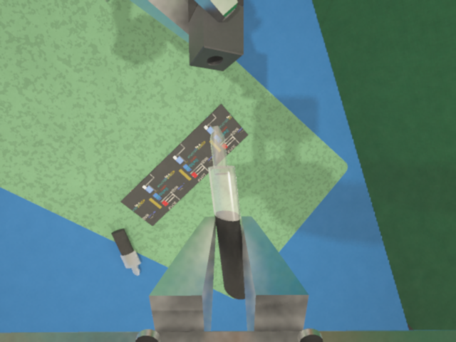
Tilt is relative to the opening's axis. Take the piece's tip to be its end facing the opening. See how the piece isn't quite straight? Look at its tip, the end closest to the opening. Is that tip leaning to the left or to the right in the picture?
Left

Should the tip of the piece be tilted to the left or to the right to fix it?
The tip should be tilted to the right.

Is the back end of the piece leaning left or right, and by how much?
Right, 7°

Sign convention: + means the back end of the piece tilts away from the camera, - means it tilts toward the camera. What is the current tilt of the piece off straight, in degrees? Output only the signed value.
+2
